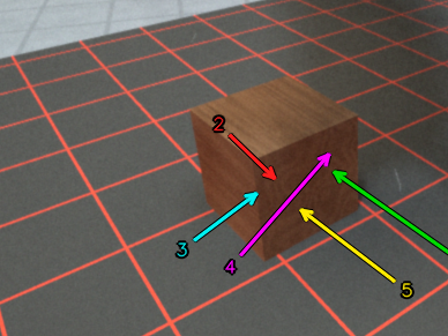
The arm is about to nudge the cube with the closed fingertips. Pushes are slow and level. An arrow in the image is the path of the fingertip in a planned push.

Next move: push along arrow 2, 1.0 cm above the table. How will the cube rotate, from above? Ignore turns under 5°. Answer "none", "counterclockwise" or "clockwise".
none
